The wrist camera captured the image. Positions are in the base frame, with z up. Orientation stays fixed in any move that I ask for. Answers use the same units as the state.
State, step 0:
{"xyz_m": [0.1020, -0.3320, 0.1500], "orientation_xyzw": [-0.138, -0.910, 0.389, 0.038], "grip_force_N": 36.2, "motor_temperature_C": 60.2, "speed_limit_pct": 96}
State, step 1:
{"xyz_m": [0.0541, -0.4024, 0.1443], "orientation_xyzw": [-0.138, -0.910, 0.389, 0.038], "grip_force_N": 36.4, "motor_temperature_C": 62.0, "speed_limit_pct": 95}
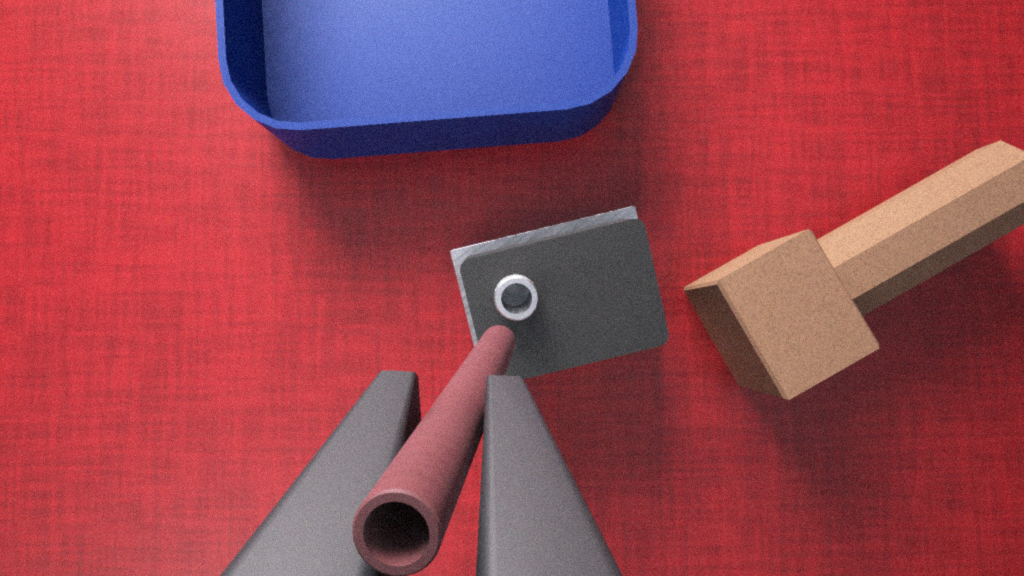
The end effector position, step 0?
[0.1020, -0.3320, 0.1500]
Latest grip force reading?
36.4 N
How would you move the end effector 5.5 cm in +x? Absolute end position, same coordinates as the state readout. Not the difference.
[0.1091, -0.4024, 0.1443]
